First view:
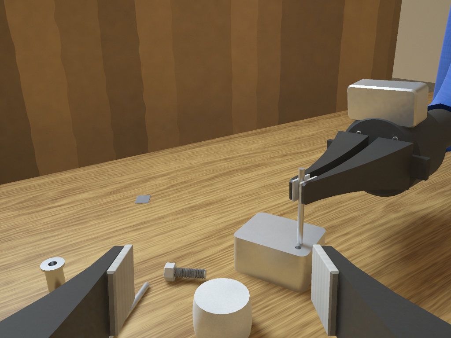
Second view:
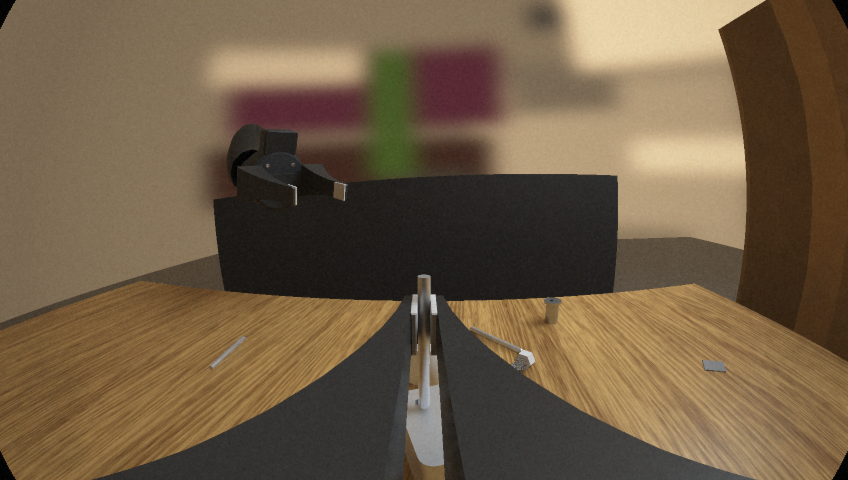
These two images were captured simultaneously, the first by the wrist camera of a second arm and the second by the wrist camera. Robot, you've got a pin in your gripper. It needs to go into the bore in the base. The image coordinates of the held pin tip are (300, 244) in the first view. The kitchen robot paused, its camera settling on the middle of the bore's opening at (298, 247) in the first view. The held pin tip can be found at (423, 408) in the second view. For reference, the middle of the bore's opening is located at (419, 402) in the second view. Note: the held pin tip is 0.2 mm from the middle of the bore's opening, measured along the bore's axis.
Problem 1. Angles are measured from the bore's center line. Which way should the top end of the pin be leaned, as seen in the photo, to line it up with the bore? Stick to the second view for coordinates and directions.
Left

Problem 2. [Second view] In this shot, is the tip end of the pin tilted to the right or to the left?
It's tilted to the left.

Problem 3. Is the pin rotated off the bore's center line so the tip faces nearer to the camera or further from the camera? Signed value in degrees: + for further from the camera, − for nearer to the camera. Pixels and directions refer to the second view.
1

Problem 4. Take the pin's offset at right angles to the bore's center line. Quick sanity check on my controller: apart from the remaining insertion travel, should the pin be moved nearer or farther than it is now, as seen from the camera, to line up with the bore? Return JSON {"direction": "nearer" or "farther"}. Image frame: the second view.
{"direction": "farther"}

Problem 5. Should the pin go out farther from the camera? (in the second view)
Yes

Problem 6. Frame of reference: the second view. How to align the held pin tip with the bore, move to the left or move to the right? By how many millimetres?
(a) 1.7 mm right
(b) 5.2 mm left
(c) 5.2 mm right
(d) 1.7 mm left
d

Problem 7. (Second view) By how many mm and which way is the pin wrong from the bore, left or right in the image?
1.7 mm right
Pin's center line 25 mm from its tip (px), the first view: (300, 214)
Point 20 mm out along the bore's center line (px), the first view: (299, 224)
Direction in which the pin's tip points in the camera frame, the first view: [0.04, 0.95, 0.32]
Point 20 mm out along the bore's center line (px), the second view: (417, 366)
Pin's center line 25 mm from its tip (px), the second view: (423, 362)
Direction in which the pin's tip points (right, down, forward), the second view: [0.00, 0.99, 0.15]
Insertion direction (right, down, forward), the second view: [0.05, 0.99, 0.14]
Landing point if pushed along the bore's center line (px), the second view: (424, 408)
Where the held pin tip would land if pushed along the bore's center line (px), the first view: (300, 244)

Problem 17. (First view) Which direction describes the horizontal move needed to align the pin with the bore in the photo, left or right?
Left
